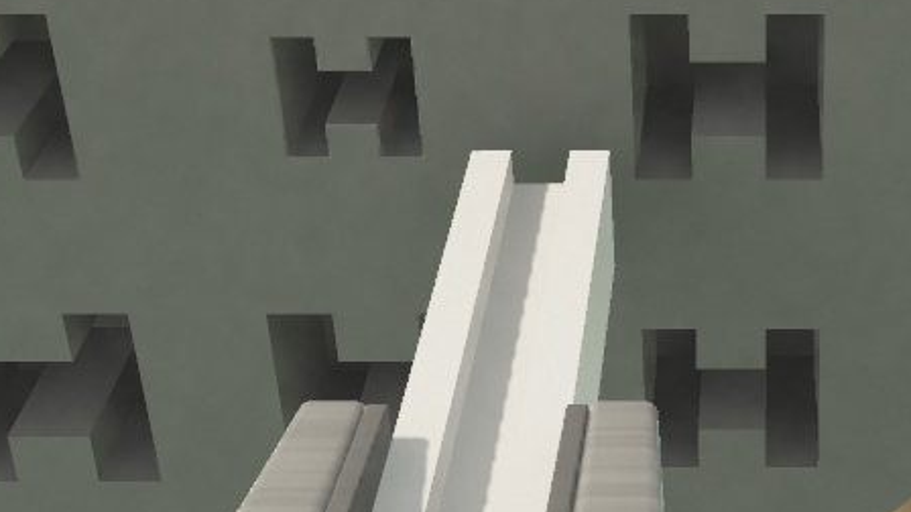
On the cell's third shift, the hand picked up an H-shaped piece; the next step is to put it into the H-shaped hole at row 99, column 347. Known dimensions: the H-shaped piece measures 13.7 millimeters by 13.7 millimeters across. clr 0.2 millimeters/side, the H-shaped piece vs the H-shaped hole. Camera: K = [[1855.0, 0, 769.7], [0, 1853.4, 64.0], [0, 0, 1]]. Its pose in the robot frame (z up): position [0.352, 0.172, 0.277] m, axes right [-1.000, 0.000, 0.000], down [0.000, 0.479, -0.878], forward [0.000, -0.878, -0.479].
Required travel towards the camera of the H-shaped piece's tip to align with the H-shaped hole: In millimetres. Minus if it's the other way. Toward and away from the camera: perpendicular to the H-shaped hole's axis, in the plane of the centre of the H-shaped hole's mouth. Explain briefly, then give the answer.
Tip at (544, 207), H-shaped hole at (347, 99)
Gap along the axis ≈ 7.3 mm
Pushed straight in, it lands at (552, 169)
Its miss has a component of 12.4 px further from the camera
Scale that way ≈ 8.16 px/mm
Offset = 12.4 / 8.16 = 1.5 mm
=> +1.5
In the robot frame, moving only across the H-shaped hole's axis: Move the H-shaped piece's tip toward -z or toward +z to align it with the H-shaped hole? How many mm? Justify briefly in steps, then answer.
Move to the right ≈ -22.2 mm, along [-0.95, 0.00, -0.32]
Move further from the camera ≈ -1.5 mm, along [0.32, 0.00, -0.95]
z: -22.2 × -0.32 + -1.5 × -0.95 = 8.5 mm
=> 8.5 mm +z
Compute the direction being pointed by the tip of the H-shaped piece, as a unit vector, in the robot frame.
[0.00, -1.00, -0.02]
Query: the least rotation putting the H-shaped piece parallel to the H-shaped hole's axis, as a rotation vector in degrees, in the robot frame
[-1, 0, 0]
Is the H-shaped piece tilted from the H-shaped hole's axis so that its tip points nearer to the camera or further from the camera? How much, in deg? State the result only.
1 degree further
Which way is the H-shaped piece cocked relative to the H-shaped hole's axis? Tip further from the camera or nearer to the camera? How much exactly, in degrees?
1 degree further
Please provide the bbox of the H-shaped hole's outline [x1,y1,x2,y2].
[272, 38, 421, 157]
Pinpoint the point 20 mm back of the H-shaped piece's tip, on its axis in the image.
(522, 321)
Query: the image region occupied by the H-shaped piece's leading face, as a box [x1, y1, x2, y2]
[473, 148, 614, 263]
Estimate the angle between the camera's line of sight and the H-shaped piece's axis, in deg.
32
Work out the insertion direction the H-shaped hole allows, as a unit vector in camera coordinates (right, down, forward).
[0.00, -0.48, 0.88]
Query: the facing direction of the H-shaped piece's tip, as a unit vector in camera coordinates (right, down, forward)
[0.00, -0.46, 0.89]
